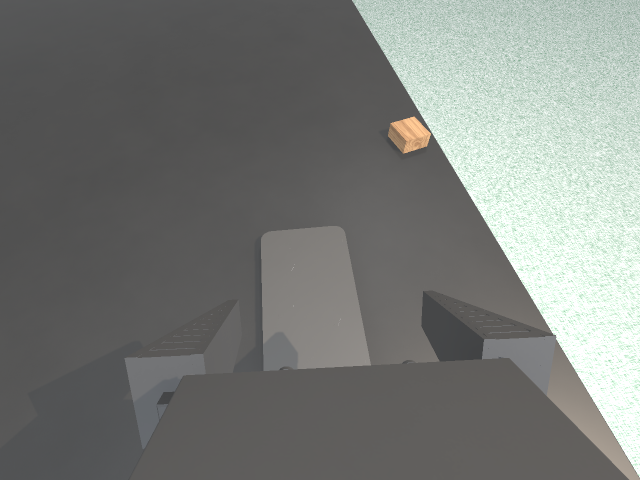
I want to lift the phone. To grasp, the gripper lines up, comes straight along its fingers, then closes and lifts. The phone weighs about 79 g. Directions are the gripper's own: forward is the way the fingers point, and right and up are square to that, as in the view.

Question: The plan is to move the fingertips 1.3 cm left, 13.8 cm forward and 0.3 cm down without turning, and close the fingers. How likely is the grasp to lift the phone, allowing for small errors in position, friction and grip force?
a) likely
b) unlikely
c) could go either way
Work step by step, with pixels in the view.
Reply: Open fingertips: (254, 242) and (351, 239)
Their height above the table: 1.4 cm
Way in: clear.
The fingers overlap it by 0.2 cm from their tips.
Width at the pads: 7.2 cm
Once gripped, the pads press on it about 5° from head-on.
Weight: about 79 g
Center of mass: (311, 311)
The pads can hold that.
Answer: a

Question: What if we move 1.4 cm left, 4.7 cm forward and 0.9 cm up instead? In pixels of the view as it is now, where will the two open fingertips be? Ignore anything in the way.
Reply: (229, 264) and (371, 258)

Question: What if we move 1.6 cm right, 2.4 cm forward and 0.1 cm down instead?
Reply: (279, 294) and (436, 287)

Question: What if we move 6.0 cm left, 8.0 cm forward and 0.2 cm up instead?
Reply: (169, 262) and (293, 256)

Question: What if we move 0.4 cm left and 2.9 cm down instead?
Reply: (237, 375) and (411, 365)

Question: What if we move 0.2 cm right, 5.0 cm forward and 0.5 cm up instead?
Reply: (258, 268) and (398, 262)

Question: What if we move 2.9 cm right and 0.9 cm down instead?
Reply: (306, 332) and (483, 323)

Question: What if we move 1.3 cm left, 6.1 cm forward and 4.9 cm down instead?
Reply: (242, 343) and (367, 337)

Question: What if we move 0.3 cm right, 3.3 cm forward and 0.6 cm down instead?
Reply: (256, 297) and (406, 291)
